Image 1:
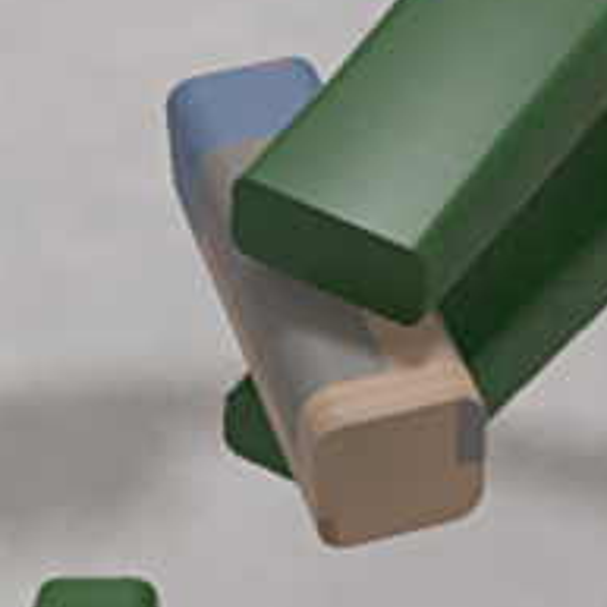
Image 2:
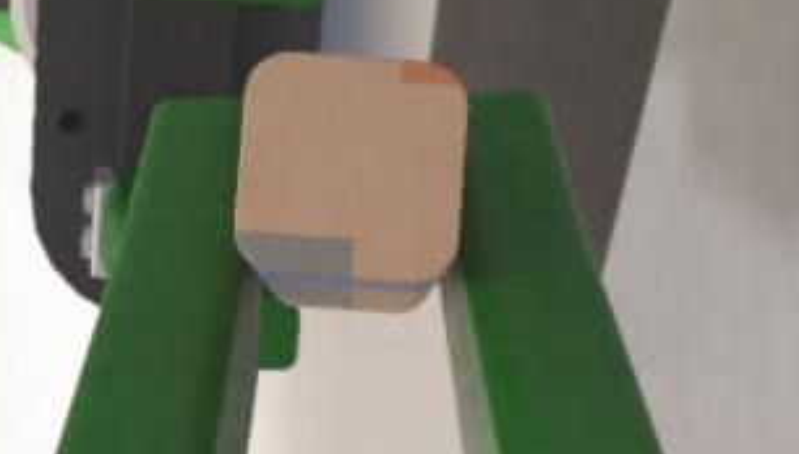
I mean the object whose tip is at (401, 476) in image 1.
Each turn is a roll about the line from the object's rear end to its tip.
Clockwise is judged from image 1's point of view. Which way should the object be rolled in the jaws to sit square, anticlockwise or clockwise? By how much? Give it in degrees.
clockwise, 5°
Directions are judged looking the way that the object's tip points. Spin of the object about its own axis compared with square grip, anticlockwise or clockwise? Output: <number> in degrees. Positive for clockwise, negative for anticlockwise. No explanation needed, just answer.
5
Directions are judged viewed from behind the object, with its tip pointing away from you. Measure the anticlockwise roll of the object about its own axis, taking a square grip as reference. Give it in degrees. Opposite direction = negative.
-5
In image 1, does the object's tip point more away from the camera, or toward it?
toward
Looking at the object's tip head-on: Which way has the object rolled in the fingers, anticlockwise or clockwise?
anticlockwise
